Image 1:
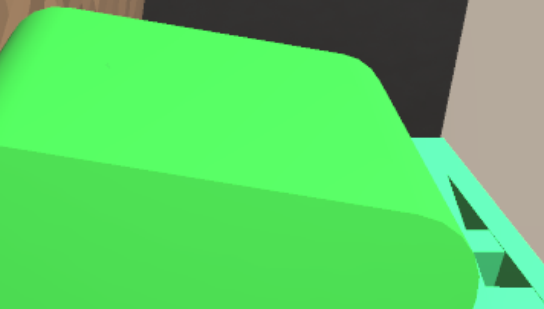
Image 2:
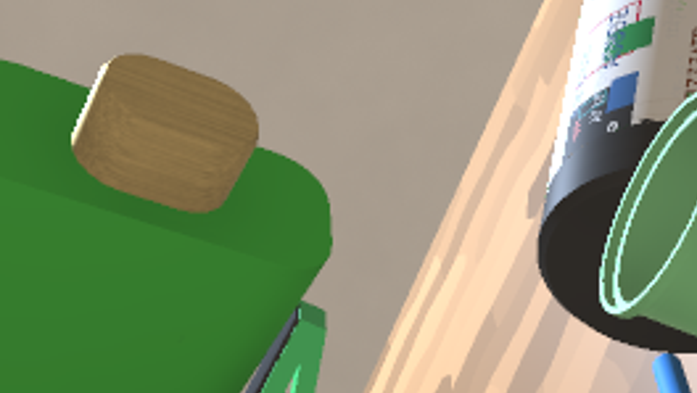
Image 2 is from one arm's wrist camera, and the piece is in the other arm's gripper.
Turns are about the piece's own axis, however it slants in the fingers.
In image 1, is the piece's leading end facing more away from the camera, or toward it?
away

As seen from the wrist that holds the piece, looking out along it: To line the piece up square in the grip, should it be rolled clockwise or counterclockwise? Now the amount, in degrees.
counterclockwise, 10°
